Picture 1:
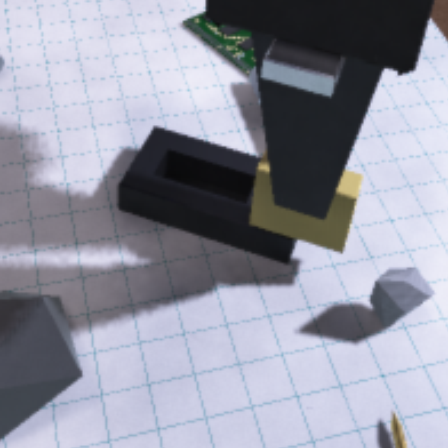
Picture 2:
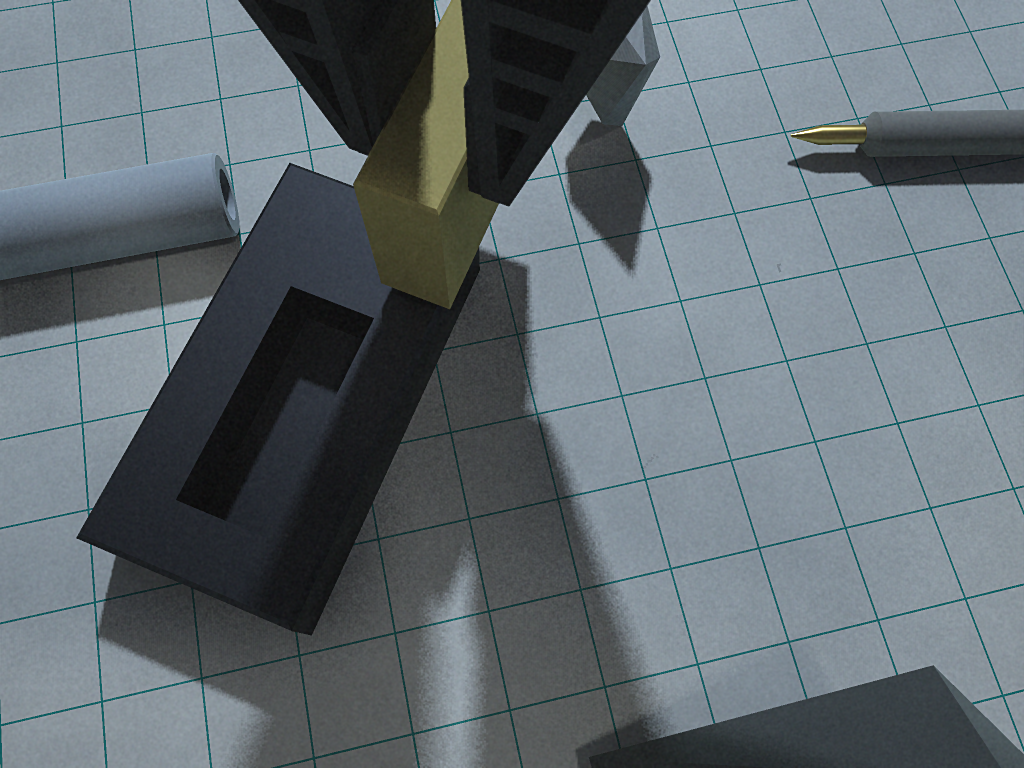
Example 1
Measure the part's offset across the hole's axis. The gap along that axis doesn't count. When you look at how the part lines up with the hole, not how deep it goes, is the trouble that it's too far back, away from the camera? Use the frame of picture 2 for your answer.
Yes
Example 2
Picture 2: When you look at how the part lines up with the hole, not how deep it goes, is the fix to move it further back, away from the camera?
No
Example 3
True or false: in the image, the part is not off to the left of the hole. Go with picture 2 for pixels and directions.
True
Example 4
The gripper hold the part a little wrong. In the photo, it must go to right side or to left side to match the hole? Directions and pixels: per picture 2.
Left side
